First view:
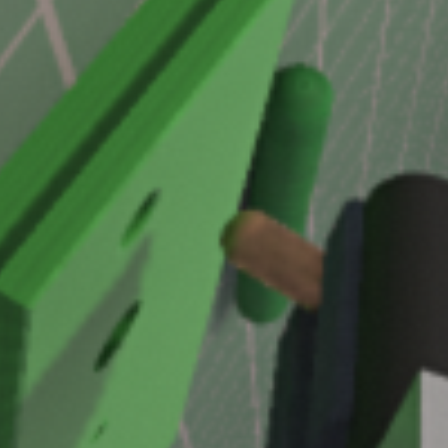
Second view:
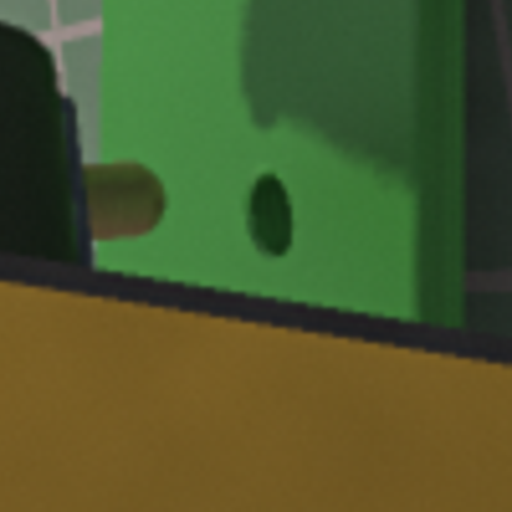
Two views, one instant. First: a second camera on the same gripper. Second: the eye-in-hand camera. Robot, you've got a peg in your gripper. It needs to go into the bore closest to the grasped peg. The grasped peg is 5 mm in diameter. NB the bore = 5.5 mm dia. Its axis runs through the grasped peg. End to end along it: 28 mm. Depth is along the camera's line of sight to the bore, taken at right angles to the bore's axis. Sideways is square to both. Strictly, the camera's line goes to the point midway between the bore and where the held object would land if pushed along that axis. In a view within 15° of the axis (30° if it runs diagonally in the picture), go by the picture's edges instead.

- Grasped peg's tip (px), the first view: [225, 225]
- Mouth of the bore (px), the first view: [139, 220]
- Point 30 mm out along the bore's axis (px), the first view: [439, 404]
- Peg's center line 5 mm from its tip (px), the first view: [273, 254]
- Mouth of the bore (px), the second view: [268, 213]
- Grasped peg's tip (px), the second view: [160, 196]
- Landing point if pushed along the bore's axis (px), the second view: [236, 189]
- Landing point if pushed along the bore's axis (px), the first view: [165, 188]
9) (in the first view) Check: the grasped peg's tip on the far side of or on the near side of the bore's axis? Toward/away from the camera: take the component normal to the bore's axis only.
Far side
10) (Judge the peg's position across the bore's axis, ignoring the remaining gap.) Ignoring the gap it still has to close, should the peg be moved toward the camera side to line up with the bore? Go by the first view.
Yes
